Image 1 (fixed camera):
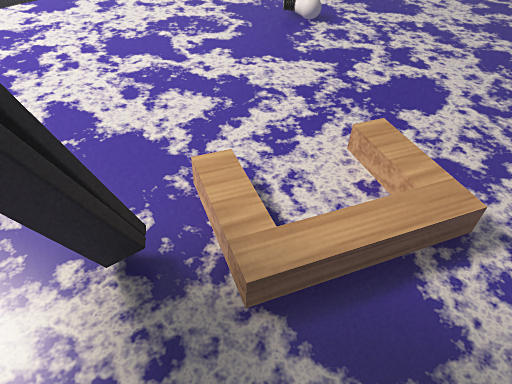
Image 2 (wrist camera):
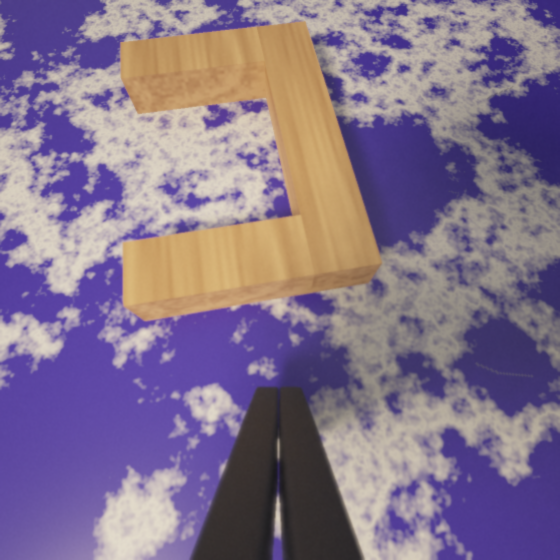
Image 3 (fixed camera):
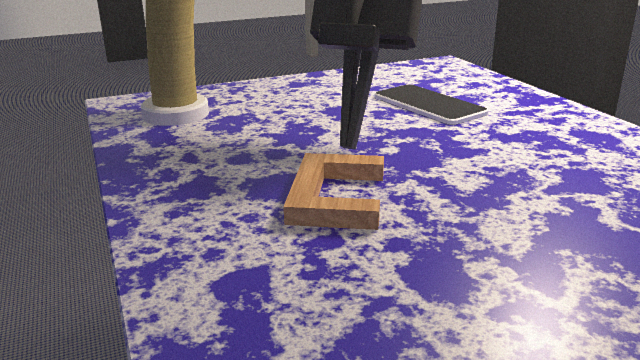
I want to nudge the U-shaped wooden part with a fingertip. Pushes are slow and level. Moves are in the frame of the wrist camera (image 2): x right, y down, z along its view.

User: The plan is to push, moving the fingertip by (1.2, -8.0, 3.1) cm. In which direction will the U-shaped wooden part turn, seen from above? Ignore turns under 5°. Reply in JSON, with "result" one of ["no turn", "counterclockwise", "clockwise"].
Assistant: {"result": "counterclockwise"}

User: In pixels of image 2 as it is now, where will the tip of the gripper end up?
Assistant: (308, 186)

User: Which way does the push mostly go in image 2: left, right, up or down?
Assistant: up

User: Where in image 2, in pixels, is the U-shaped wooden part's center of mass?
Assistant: (258, 150)

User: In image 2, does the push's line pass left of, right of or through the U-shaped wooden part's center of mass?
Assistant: Right of it

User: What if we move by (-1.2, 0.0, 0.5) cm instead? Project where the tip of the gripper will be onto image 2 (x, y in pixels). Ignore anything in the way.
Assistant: (242, 414)

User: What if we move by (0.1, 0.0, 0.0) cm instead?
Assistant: (281, 420)
